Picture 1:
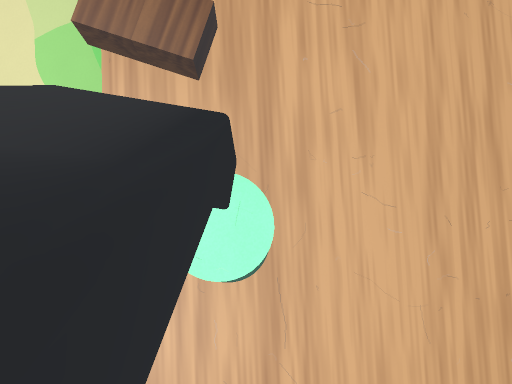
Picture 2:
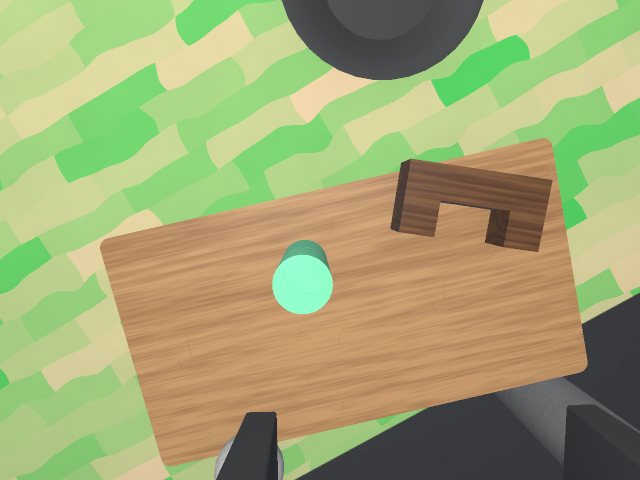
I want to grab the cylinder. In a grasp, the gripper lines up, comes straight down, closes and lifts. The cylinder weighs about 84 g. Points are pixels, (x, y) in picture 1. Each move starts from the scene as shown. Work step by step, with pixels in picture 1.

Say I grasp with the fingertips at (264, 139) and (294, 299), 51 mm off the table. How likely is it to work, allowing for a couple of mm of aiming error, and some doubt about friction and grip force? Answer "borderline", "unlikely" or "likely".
Way in: clear.
The fingers overlap it by 38 mm from their tips.
They meet a corner or a slope.
That's too steep for friction to hold.
Answer: unlikely

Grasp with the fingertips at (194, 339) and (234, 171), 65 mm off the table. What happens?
Way in: clear.
The fingers overlap it by 24 mm from their tips.
Width at the pads: 38 mm
Once gripped, the pads press on it head-on.
Weight: about 84 g
Center of mass: (224, 235), 1 mm horizontally from the middle of where it's gripped
The pads can hold that.
Answer: It's held firmly, and lifts cleanly.

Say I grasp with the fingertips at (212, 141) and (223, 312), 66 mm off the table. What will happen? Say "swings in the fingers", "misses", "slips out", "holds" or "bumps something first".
Way in: clear.
The fingers overlap it by 23 mm from their tips.
Width at the pads: 36 mm
Once gripped, the pads press on it head-on.
Weight: about 84 g
Center of mass: (224, 235), 1 mm horizontally from the middle of where it's gripped
The pads can hold that.
Answer: holds

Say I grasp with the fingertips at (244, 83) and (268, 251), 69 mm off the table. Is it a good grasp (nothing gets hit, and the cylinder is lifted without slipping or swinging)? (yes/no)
Way in: a finger hits the cylinder at (269, 249).
Answer: no

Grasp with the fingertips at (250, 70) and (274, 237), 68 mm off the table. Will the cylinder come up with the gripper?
Way in: a finger hits the cylinder at (251, 237).
Answer: No.

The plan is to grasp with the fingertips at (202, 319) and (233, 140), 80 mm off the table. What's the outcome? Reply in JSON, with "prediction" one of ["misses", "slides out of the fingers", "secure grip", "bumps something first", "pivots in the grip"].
Way in: clear.
The fingers overlap it by 9 mm from their tips.
Width at the pads: 36 mm
Once gripped, the pads press on it head-on.
Weight: about 84 g
Center of mass: (224, 235), 1 mm horizontally from the middle of where it's gripped
The pads can hold that.
Answer: {"prediction": "secure grip"}
